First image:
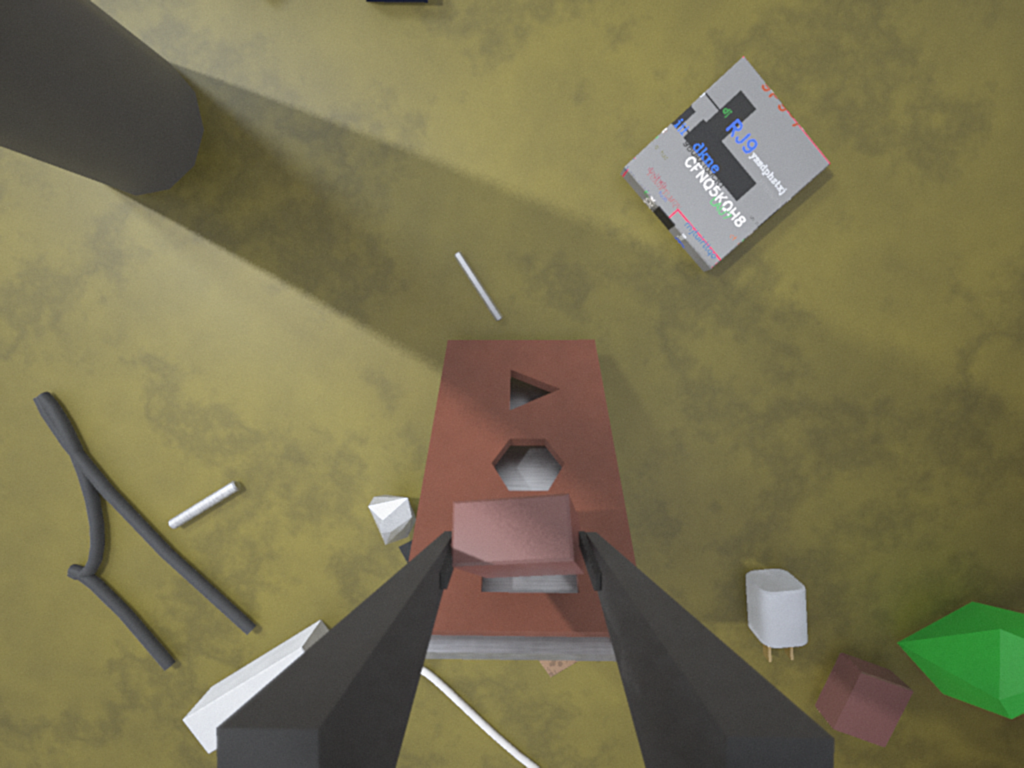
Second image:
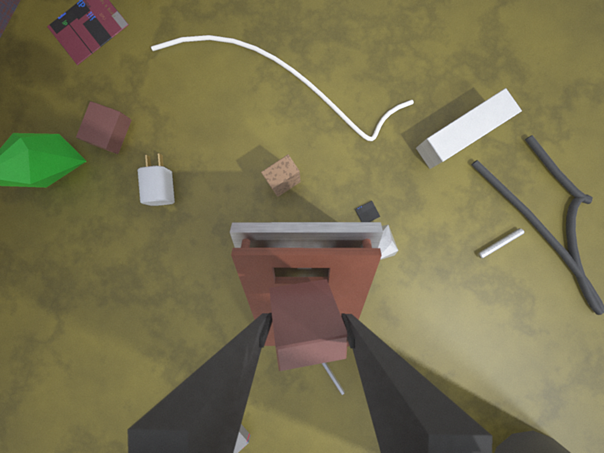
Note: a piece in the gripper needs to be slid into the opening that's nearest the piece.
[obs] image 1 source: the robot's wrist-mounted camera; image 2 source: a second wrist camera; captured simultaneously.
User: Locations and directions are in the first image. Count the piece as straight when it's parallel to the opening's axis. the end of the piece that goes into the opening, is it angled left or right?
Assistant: right
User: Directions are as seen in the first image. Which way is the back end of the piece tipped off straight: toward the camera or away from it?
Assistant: The back end is tipped toward the camera.
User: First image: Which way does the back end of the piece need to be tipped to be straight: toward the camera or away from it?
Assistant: The back end needs to be tipped away from the camera.
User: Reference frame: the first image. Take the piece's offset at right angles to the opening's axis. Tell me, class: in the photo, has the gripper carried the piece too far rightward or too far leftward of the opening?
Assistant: It has carried it too far rightward.
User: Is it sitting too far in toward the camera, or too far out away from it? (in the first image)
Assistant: Too far out away from it
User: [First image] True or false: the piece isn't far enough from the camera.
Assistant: False
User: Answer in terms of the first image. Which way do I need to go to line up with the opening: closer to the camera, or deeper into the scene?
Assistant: Closer to the camera.
